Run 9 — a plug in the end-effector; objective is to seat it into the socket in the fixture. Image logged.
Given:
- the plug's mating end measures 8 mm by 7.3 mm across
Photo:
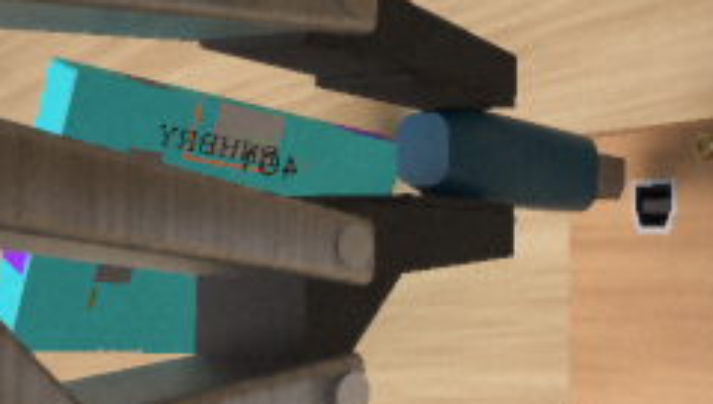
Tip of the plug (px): [606, 179]
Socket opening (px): [653, 205]
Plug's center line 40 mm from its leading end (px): [459, 155]

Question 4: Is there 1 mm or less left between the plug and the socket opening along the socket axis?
No
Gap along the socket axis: 9.7 mm
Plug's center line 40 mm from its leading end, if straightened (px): [406, 157]
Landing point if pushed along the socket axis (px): [642, 183]

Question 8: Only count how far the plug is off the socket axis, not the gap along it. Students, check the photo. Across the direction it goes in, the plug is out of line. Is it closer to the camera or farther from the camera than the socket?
Farther

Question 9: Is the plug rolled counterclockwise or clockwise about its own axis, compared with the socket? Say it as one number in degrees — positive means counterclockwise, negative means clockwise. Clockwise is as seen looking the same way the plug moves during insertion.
-1

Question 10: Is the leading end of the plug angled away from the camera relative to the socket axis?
Yes

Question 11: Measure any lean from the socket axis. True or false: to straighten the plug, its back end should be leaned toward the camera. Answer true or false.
false
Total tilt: 14°
